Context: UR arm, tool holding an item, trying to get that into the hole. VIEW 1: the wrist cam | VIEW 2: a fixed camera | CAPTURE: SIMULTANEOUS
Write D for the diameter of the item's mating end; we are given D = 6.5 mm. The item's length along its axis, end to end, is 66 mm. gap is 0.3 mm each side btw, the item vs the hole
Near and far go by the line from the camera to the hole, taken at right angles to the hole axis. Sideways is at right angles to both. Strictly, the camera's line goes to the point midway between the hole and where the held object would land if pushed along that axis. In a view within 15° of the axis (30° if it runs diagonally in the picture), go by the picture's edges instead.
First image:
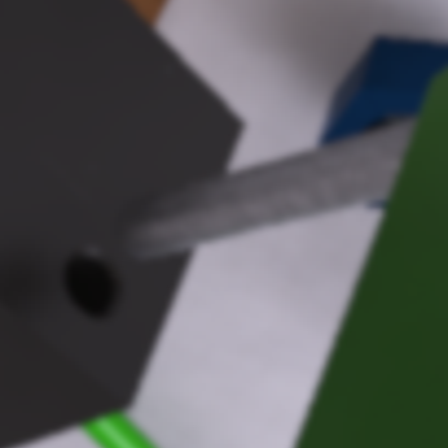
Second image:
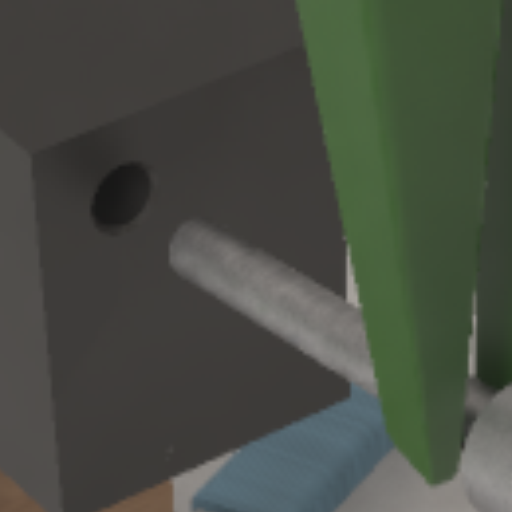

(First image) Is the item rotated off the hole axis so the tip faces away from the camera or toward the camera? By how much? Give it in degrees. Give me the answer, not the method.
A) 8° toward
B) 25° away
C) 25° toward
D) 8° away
D
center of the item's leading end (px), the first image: x=141, y=228
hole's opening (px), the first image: x=93, y=282
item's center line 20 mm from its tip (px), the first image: x=275, y=193
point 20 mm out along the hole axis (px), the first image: x=229, y=225
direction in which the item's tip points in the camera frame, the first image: [-0.81, 0.22, 0.55]
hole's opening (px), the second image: x=125, y=198
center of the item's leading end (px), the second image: x=195, y=247
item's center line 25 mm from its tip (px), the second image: x=332, y=330
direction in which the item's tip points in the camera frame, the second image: [-0.59, -0.42, 0.69]
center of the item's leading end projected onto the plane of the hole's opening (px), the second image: x=147, y=208
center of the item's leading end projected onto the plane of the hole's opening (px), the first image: x=84, y=253
